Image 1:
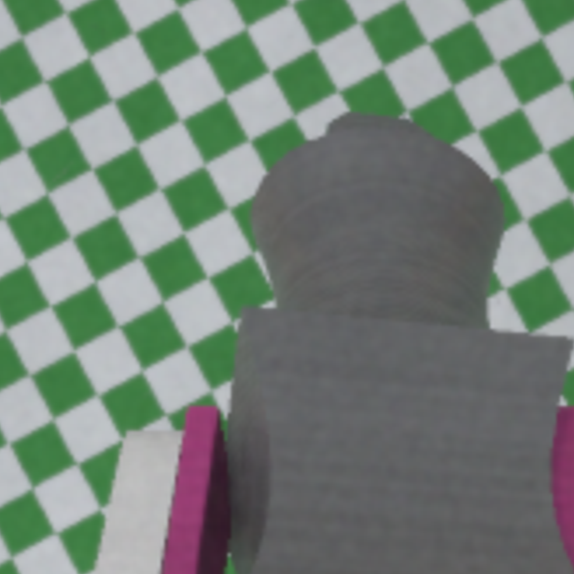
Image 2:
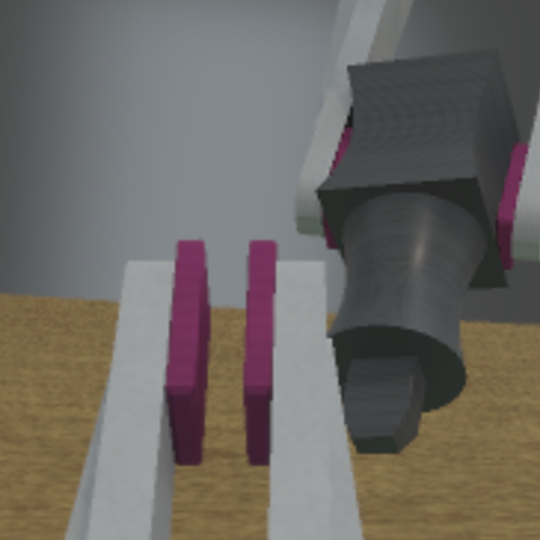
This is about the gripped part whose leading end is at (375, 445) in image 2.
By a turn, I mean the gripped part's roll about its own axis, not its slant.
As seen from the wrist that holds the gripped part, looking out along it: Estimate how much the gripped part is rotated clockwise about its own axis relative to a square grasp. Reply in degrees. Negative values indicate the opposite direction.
+11
